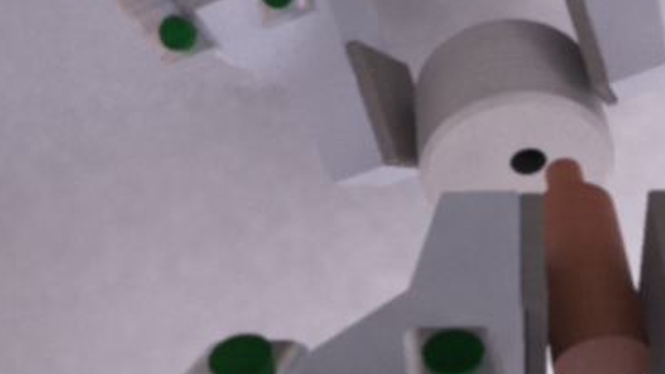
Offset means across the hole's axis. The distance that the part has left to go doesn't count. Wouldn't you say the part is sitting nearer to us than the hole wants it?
Yes

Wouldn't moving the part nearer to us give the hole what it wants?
No

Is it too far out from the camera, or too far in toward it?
Too far in toward the camera, 8.5 mm.

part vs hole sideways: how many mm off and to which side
4.0 mm, right

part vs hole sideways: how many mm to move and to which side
4.0 mm, left

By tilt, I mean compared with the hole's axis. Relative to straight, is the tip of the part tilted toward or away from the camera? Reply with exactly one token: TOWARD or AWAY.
AWAY

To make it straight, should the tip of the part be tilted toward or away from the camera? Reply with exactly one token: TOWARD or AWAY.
TOWARD

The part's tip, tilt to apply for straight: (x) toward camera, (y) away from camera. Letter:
x
